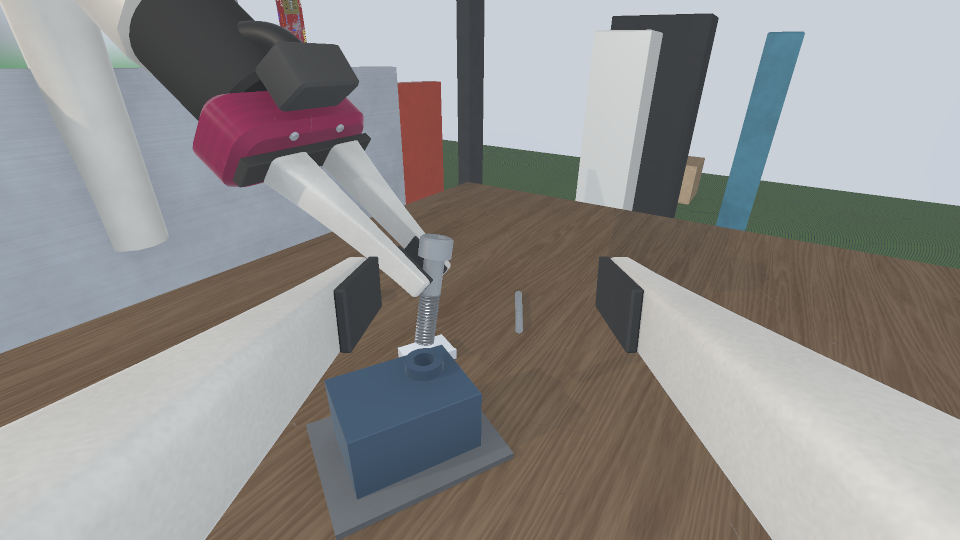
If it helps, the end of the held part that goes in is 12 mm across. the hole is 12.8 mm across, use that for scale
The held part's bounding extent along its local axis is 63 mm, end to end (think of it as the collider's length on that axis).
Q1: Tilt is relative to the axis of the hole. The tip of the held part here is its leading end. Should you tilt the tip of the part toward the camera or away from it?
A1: away
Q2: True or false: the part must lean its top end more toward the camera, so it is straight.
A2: True
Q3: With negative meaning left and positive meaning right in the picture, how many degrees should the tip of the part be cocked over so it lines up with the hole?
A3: 9°
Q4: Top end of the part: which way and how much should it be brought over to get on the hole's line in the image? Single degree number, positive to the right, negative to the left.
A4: -9°
